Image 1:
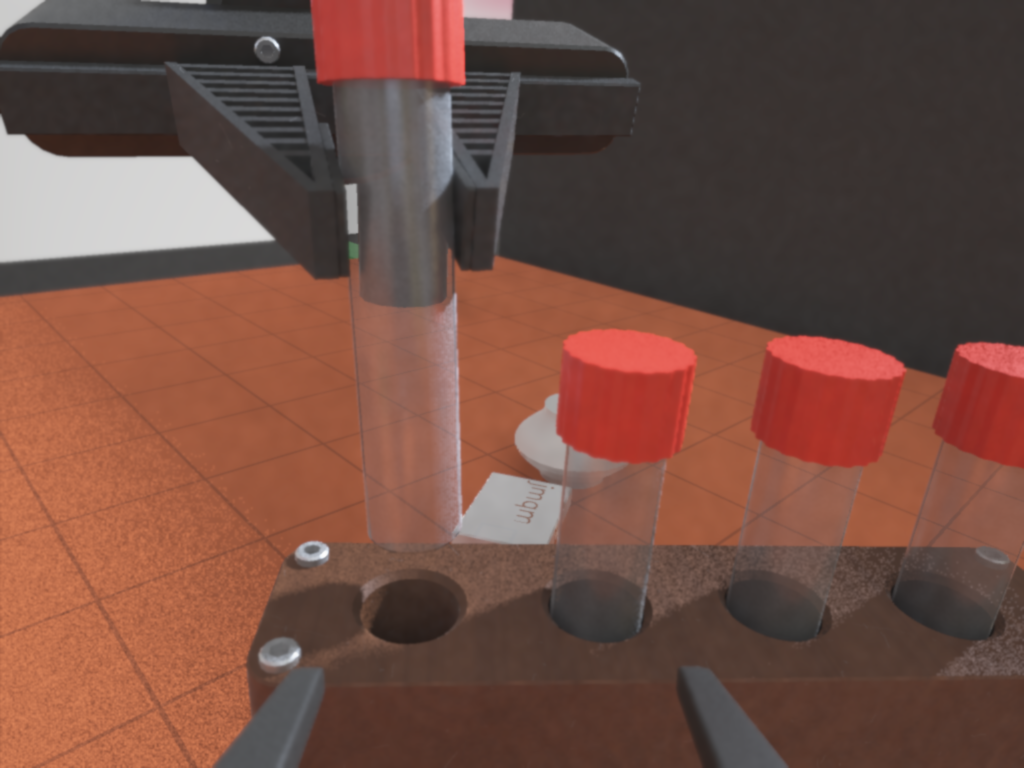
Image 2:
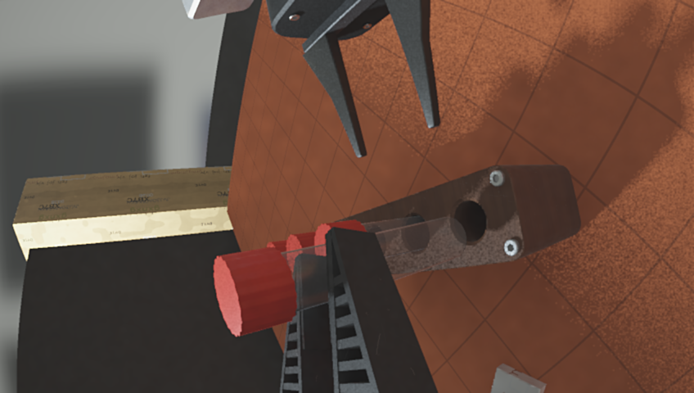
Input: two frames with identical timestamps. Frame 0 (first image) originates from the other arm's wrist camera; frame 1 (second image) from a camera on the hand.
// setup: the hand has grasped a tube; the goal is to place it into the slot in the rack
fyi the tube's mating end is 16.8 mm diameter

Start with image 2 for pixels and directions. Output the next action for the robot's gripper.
Tilt the tube's rear end 3° toward the top of the picture and 3° to the far side, pivoting on its tip. Shift the tube 4.9 mm toward the top of the picture. Then slide it straight in.
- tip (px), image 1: [415, 531]
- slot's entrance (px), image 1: [410, 603]
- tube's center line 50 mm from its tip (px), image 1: [400, 251]
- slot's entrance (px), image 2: [467, 221]
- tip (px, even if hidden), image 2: [450, 237]
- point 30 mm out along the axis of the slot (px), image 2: [416, 231]
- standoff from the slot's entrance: 12.0 mm
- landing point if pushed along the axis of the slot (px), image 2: [469, 233]
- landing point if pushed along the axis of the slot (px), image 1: [414, 586]
